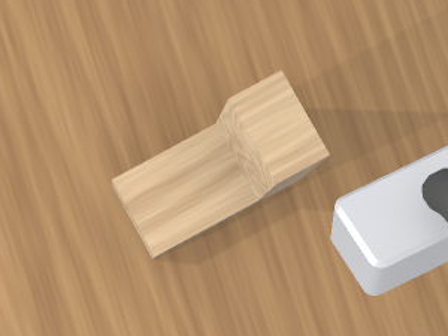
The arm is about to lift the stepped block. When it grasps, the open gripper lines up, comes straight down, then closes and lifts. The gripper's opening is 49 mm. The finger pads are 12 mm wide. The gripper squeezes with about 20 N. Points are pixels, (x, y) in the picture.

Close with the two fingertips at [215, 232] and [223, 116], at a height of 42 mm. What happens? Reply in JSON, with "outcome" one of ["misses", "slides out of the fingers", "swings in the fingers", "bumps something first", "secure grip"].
{"outcome": "bumps something first"}
